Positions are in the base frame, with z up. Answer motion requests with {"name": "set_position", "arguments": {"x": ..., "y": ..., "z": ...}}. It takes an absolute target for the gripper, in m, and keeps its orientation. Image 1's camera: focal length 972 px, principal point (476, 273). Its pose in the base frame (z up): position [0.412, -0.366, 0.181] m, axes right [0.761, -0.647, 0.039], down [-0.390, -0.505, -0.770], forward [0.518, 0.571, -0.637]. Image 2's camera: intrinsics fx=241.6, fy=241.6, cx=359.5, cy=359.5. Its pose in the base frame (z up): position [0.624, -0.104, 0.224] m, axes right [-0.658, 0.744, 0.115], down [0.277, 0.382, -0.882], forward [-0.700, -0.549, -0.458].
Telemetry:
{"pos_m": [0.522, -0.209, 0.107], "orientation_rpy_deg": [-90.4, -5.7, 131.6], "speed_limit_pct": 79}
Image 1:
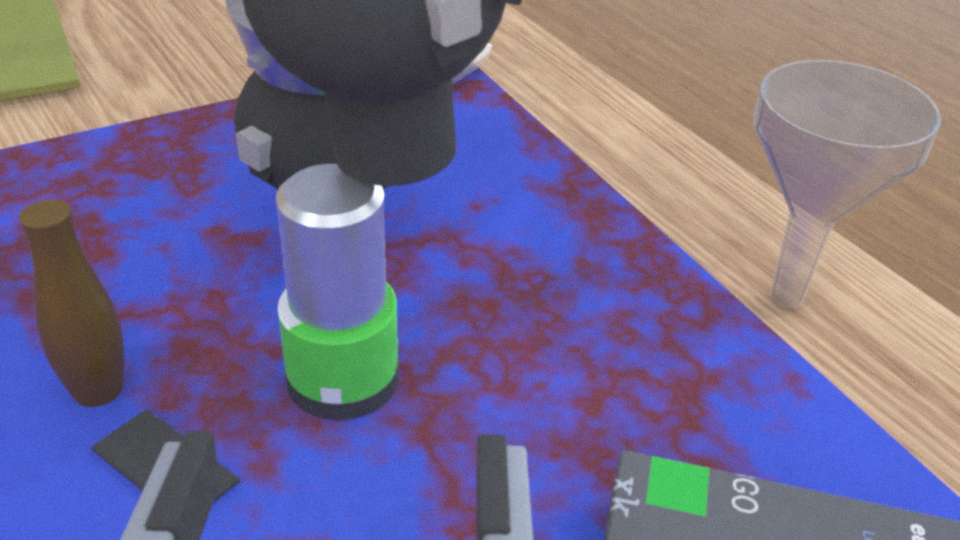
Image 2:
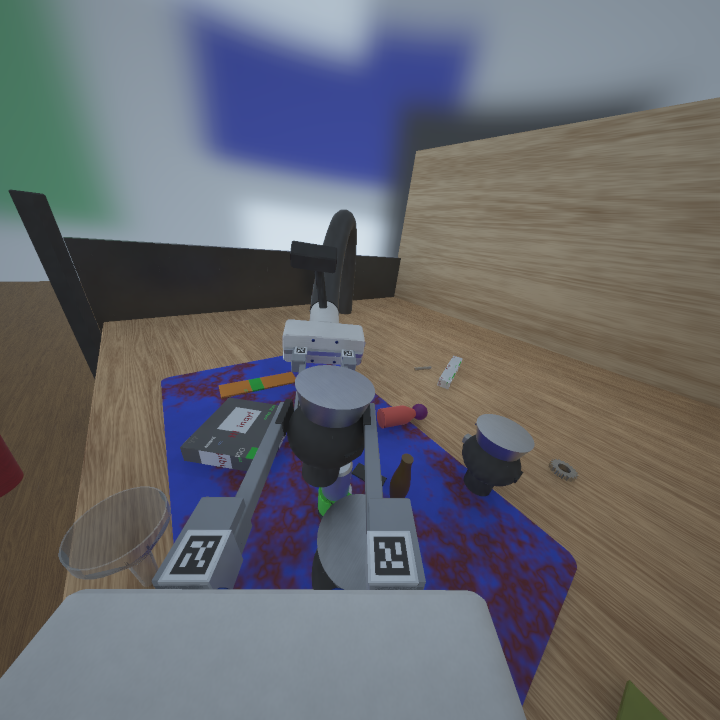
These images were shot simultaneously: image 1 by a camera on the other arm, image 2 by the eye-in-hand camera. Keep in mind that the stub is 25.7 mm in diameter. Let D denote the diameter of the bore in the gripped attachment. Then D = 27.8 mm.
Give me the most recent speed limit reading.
79%
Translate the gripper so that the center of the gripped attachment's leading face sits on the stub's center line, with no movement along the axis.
{"name": "set_position", "arguments": {"x": 0.503, "y": -0.207, "z": 0.107}}
